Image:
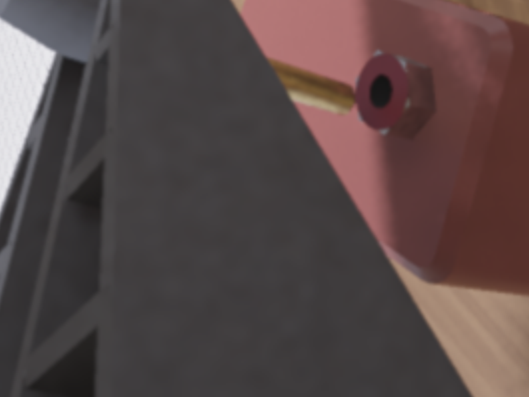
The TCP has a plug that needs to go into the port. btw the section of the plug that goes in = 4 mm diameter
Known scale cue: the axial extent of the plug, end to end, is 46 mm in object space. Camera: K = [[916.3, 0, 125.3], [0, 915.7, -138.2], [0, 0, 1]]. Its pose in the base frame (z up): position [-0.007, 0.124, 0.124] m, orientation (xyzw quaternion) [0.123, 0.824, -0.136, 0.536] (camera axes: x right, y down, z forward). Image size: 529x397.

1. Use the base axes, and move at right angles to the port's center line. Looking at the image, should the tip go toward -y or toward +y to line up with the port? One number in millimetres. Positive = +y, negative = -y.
-1.2

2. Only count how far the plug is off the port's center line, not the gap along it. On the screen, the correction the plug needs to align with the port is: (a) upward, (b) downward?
(a) upward

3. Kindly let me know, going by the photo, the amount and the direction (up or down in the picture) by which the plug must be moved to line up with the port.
Up, 2.0 mm

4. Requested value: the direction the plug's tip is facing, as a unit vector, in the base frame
[0.02, 0.26, -0.96]

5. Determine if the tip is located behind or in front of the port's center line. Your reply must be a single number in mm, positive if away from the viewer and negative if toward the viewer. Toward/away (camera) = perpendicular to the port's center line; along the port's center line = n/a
2.4

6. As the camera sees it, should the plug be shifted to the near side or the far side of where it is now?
the near side

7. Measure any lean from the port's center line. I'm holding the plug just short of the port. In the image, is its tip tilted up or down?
Down

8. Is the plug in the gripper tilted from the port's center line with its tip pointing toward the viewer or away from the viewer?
toward

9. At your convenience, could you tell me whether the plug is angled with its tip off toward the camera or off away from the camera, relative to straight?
Toward

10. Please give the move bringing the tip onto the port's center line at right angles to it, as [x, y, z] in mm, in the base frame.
[-2.8, -1.2, -0.4]

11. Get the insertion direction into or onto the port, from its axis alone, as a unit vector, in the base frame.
[0.08, 0.17, -0.98]
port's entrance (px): [381, 91]
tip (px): [348, 100]
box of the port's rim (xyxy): [369, 74, 393, 109]
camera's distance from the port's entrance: 12.1 cm
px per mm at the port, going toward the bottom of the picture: 8.2
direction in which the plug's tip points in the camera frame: [0.89, 0.34, 0.30]
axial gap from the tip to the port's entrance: 2.7 mm
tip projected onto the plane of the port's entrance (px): [365, 104]
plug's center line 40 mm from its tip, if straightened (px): [57, 37]
